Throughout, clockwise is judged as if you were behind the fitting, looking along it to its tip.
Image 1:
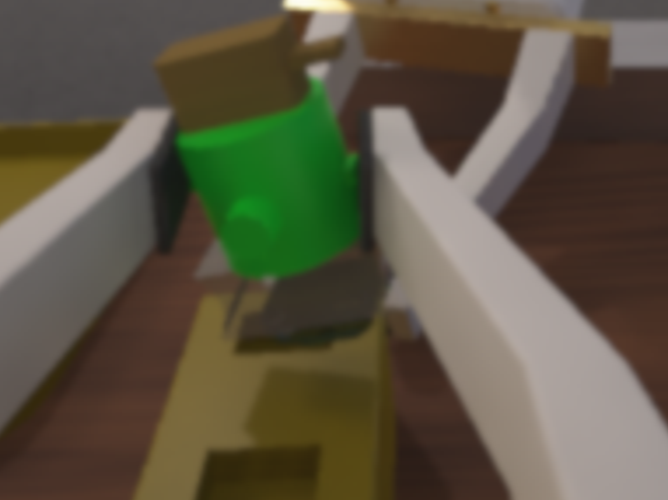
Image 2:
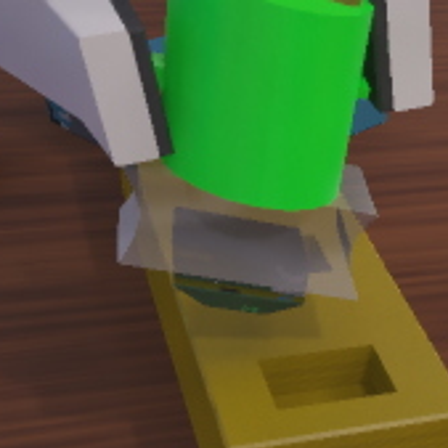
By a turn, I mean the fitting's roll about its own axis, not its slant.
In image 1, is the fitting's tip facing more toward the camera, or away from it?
Away
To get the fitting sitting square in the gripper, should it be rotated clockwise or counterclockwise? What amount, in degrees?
Counterclockwise, 11°
